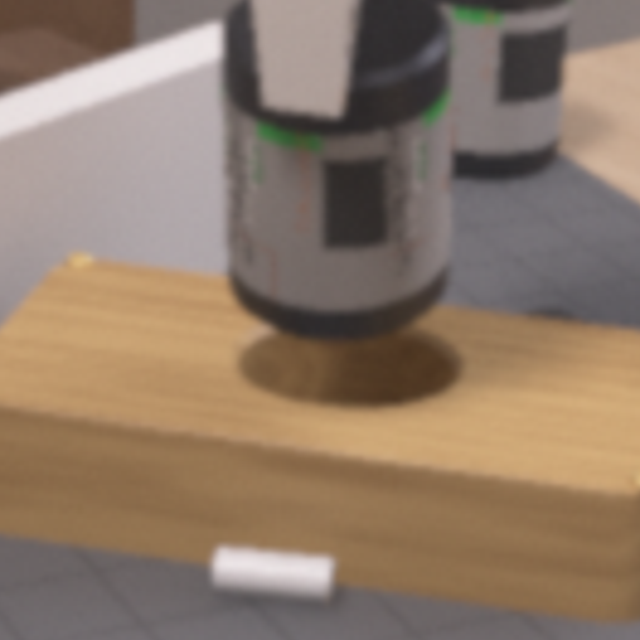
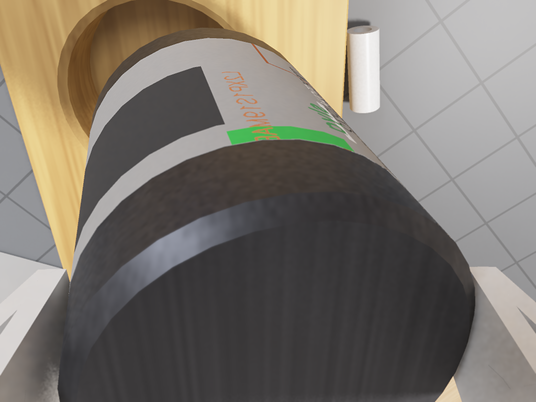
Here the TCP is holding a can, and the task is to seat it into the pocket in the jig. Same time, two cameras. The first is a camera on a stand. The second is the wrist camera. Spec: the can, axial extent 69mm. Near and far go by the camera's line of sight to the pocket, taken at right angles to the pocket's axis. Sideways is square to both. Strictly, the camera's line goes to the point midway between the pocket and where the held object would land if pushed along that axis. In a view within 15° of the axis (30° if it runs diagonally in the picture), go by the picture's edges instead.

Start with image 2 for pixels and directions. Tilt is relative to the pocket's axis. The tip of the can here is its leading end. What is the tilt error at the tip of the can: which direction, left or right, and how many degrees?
Left, 13°
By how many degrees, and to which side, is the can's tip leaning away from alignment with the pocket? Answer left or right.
13 degrees, left
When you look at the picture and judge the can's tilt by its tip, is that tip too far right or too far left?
The tip is too far left.
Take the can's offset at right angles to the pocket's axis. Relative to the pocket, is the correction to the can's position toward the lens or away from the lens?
Away from the lens
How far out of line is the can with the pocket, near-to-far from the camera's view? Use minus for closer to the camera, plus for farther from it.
-6.1 mm
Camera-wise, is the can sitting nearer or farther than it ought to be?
nearer
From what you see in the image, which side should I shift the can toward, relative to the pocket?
The left
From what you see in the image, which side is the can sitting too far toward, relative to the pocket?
The right
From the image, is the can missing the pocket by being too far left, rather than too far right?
No
